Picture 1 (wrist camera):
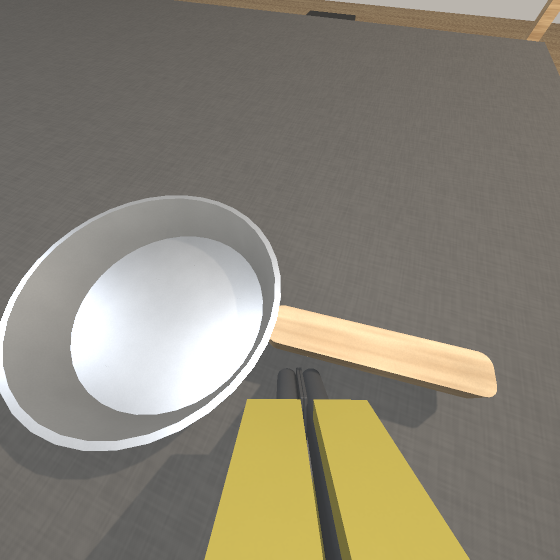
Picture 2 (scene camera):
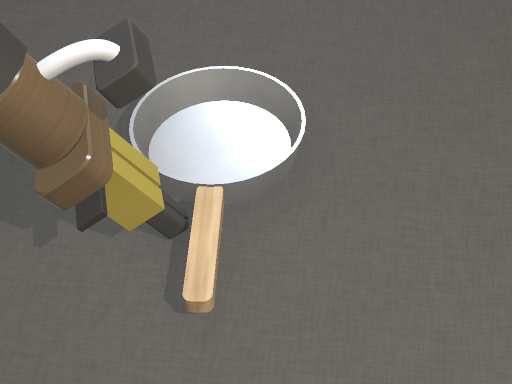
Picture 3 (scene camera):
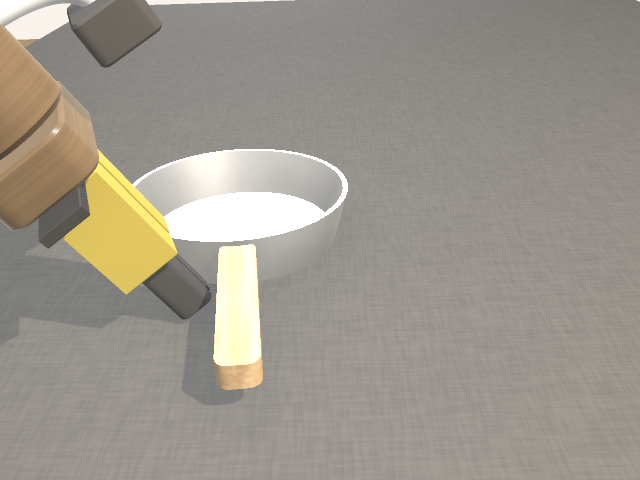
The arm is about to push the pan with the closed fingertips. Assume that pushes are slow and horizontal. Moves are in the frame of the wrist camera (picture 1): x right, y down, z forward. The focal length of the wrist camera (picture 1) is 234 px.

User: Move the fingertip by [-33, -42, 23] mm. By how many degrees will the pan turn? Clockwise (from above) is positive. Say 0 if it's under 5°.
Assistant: -15

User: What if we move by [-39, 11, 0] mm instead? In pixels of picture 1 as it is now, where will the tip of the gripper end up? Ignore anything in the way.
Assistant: [231, 406]

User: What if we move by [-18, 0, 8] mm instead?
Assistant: [268, 380]
